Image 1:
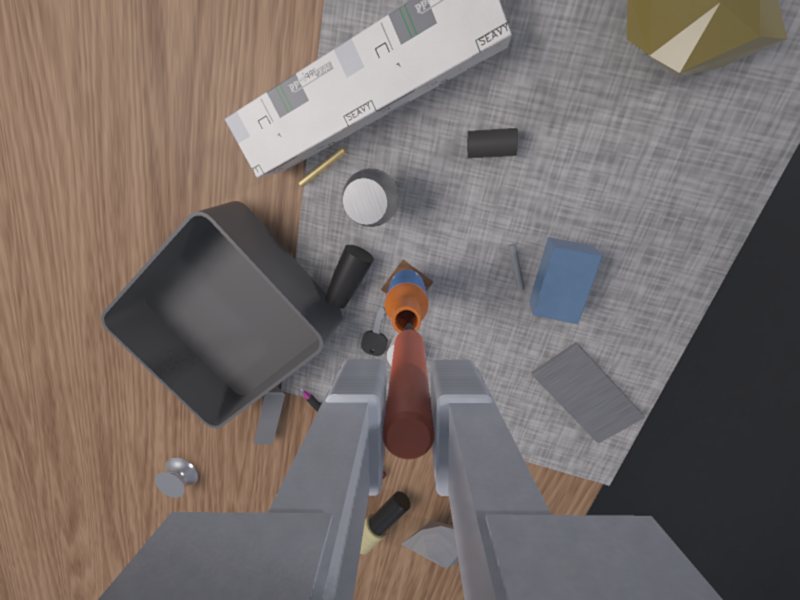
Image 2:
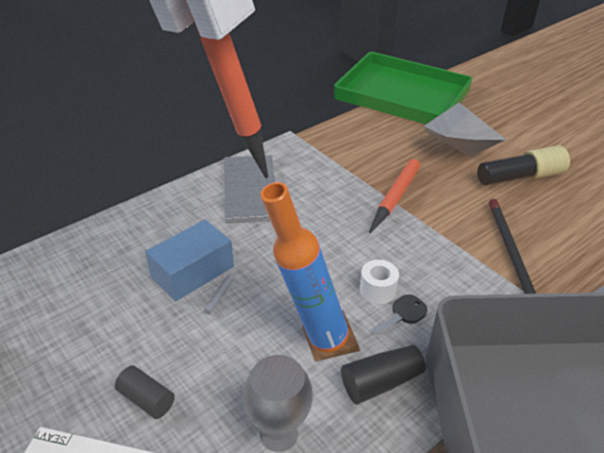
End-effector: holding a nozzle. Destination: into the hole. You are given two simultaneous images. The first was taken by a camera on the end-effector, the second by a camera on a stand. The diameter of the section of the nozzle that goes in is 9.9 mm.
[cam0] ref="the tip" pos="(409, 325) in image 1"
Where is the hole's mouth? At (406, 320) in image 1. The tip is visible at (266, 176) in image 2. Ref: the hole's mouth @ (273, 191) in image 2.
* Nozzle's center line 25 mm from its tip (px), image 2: (251, 135)
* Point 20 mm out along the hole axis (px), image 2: (261, 160)

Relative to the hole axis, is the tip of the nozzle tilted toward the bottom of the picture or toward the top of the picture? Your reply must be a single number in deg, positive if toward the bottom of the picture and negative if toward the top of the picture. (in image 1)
-0.9

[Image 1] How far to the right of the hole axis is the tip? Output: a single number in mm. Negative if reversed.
1.3
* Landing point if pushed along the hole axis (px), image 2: (271, 190)
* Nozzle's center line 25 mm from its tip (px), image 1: (409, 341)

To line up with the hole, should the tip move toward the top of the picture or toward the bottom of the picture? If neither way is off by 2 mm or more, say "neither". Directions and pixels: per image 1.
neither
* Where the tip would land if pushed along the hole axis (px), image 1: (409, 321)
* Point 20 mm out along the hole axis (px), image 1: (406, 331)

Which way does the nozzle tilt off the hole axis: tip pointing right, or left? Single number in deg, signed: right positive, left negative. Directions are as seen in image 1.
0.3
